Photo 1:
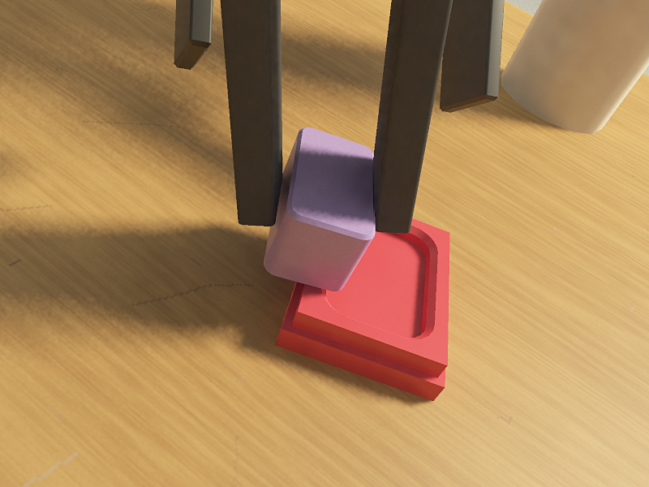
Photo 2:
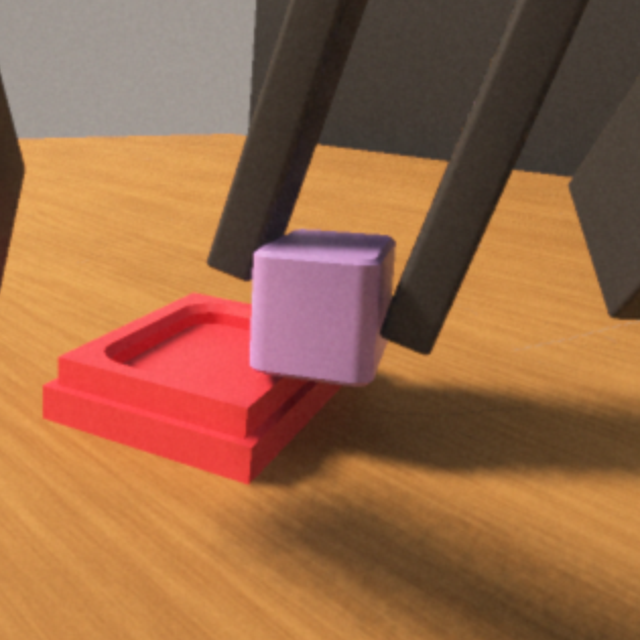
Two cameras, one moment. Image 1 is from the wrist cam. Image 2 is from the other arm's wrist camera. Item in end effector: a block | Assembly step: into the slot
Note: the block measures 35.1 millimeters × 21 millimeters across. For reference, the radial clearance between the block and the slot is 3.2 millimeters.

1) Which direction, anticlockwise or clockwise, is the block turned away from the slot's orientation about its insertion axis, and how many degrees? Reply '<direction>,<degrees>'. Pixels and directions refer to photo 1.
anticlockwise,9.0

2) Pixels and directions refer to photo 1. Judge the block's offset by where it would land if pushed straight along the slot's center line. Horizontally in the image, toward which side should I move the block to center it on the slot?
The right.

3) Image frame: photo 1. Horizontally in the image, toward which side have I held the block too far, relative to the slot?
The left.

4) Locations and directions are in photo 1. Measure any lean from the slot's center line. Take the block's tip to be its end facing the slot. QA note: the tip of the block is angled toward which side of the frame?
Left

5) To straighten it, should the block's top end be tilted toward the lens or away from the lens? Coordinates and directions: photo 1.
Away from the lens, 2.9 degrees.

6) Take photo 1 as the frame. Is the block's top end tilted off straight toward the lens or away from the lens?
Toward the lens, 2.9 degrees.
